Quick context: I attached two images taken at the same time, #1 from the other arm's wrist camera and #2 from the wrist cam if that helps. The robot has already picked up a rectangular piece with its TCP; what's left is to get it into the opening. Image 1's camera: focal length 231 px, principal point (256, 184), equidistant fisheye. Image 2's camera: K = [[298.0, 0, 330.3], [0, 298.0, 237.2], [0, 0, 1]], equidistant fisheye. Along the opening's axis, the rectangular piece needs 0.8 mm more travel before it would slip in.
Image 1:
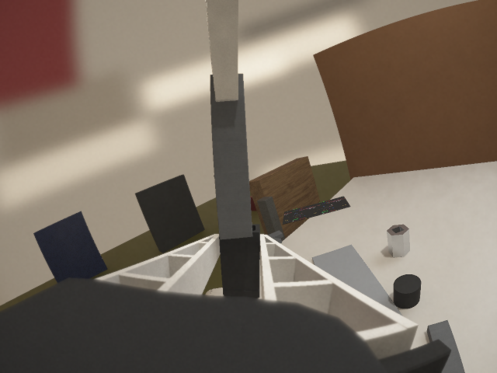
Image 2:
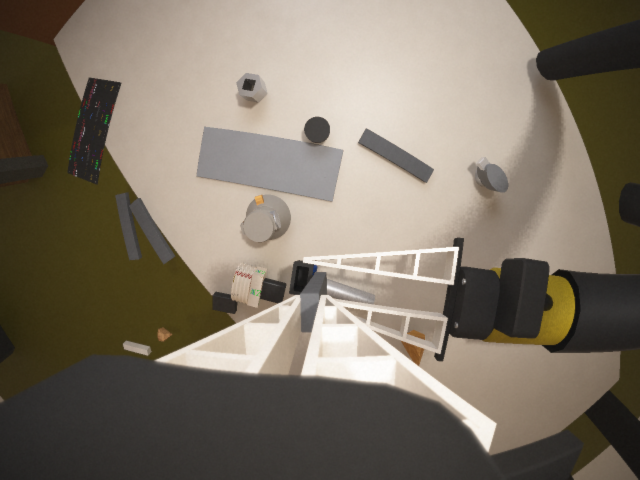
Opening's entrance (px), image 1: (240, 227)
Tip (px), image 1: (235, 235)
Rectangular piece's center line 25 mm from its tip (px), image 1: (232, 194)
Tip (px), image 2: (321, 284)
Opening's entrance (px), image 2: (301, 279)
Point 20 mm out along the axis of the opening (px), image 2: (299, 281)
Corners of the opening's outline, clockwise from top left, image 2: (296, 265), (309, 267), (305, 292), (293, 290)
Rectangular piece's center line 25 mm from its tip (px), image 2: (319, 289)
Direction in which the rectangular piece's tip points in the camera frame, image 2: [0.03, 0.01, 1.00]
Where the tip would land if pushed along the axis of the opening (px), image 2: (321, 284)
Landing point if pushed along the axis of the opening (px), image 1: (235, 237)
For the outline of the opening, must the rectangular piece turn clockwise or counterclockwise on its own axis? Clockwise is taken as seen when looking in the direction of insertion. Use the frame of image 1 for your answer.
Clockwise
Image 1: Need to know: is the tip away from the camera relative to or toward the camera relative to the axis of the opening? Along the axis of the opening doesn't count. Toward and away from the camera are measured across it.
Toward
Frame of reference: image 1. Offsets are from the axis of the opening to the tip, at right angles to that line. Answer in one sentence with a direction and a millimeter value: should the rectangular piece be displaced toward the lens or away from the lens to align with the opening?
It should be displaced 16.2 mm away from the lens.
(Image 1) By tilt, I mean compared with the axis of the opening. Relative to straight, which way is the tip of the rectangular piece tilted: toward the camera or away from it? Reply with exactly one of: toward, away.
toward
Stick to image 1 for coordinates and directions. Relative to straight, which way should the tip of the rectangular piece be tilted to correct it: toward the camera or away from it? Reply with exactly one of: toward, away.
away
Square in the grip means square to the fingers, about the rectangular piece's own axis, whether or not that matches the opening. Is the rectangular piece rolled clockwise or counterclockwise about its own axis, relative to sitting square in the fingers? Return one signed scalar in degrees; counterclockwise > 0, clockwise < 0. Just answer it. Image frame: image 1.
0.0
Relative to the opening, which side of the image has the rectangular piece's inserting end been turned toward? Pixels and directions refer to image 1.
Right
